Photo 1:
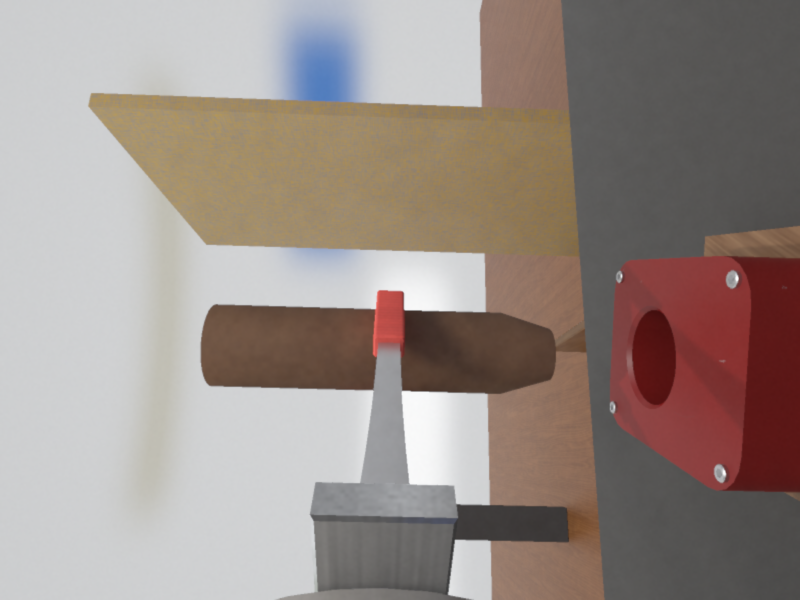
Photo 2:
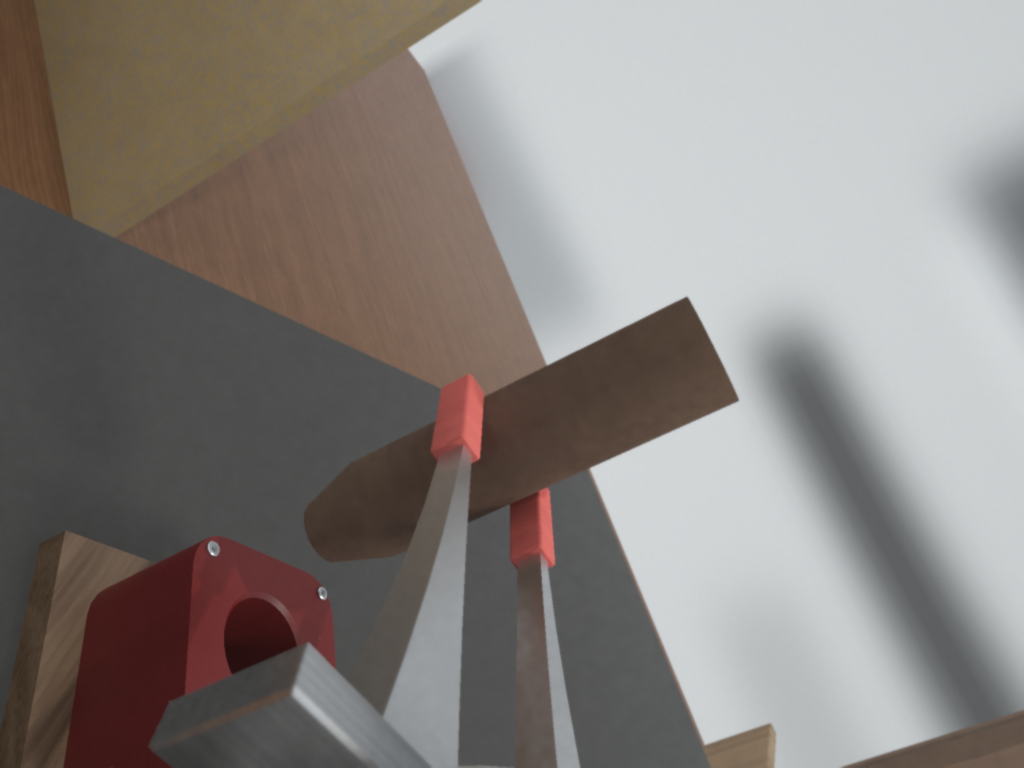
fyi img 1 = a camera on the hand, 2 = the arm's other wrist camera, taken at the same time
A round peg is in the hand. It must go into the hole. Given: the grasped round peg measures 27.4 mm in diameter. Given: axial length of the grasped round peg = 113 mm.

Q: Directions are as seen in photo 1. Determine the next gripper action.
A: Shift the round peg 23.5 mm toward the viewer. Then guide it straight in.
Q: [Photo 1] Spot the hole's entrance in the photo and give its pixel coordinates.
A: [649, 356]
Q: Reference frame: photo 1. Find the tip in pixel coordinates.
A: [548, 354]
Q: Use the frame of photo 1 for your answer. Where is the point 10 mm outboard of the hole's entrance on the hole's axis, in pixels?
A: [615, 355]
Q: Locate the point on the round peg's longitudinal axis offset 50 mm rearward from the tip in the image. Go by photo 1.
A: [400, 350]
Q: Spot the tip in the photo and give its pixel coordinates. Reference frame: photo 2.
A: [325, 531]
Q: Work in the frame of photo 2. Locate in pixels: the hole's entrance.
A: [266, 647]
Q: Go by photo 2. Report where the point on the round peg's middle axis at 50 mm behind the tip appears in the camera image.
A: [483, 456]
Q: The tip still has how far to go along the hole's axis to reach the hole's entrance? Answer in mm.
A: 23.2 mm
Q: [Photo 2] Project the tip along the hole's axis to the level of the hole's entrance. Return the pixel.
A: [257, 563]
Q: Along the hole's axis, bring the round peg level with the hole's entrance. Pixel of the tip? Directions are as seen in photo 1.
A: [616, 356]
